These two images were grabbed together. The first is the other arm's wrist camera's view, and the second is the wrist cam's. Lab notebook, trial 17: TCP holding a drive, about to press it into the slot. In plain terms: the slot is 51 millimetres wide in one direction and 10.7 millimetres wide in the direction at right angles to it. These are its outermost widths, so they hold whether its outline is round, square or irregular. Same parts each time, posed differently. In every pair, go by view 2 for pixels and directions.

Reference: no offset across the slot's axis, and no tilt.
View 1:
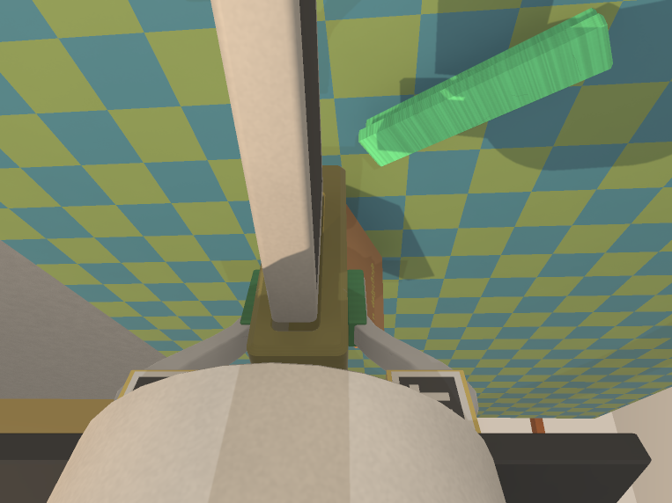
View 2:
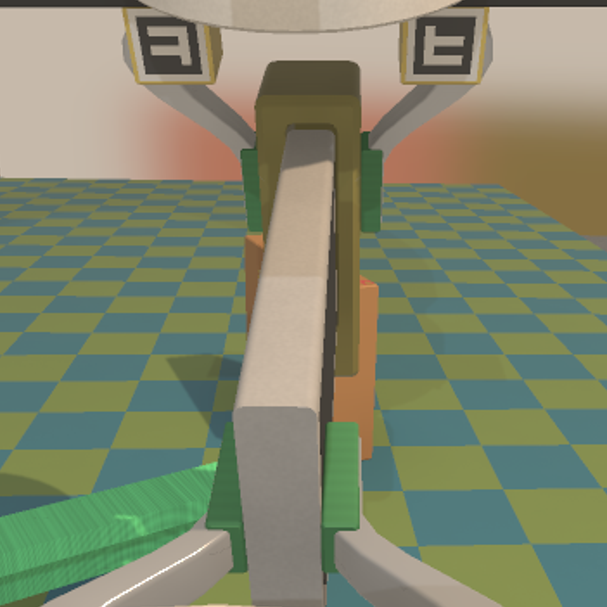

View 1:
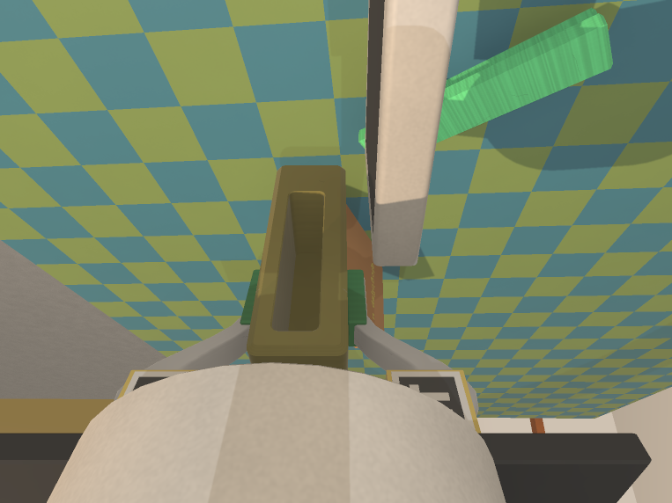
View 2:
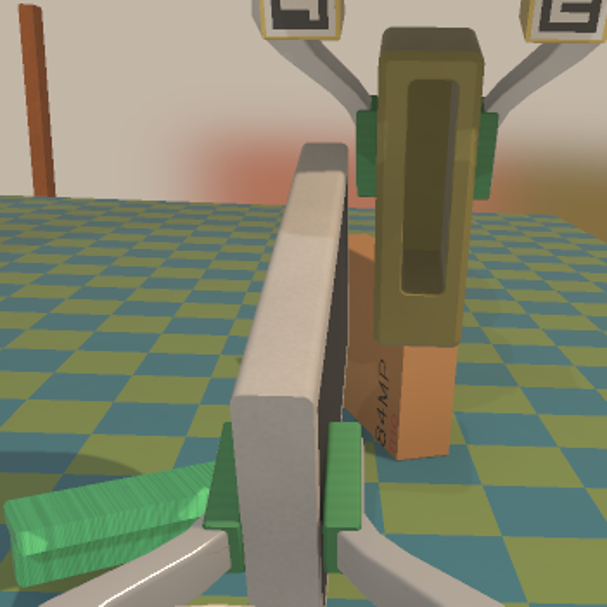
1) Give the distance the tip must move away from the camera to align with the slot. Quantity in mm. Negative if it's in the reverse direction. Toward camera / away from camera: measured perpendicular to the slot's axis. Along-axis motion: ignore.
-12.1
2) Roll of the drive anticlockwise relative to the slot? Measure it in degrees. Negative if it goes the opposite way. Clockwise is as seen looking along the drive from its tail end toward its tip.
0
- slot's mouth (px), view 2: (427, 195)
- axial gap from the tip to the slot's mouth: 9.2 mm
